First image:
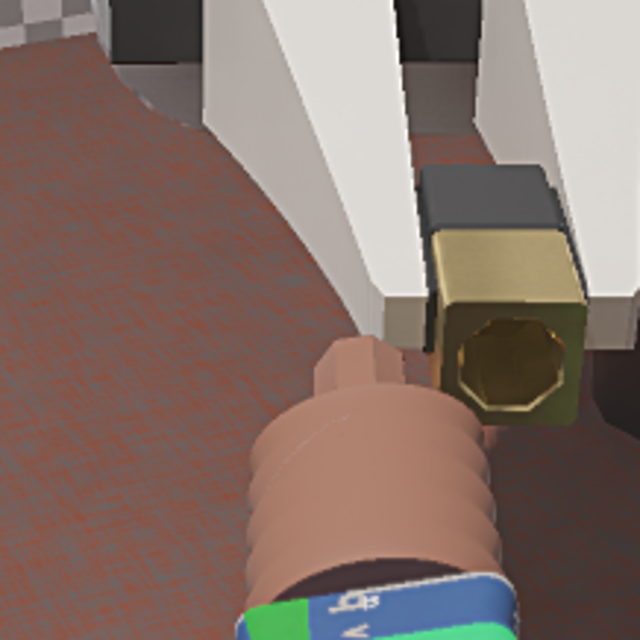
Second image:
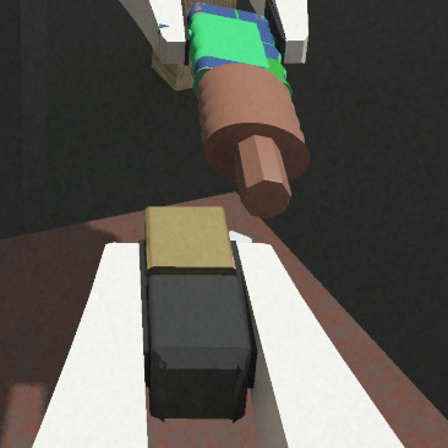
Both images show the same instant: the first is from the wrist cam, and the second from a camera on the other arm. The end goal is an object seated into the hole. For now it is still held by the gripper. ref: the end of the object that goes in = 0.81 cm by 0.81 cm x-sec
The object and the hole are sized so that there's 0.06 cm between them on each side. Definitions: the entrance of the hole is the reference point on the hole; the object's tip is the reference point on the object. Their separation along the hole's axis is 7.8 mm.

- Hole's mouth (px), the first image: [511, 364]
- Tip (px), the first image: [360, 374]
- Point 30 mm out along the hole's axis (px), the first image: [550, 532]
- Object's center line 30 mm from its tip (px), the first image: [371, 546]
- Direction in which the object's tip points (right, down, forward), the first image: [0.08, -0.52, 0.85]
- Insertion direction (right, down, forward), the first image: [0.06, -0.53, 0.84]
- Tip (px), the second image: [266, 199]
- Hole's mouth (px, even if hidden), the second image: [183, 239]
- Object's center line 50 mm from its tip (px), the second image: [238, 73]
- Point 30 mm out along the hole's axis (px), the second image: [173, 149]
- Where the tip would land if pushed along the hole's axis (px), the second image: [273, 225]
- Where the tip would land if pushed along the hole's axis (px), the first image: [356, 336]

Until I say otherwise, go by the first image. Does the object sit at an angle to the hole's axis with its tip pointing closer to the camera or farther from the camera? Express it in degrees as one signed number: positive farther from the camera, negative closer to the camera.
0.9

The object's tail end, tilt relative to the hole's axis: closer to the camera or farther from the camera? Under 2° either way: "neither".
neither

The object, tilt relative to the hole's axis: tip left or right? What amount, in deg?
Right, 1.0°

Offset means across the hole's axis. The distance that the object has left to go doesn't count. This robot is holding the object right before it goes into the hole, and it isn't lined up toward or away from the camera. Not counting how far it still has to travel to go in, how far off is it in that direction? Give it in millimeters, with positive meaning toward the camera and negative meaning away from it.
+5.9 mm
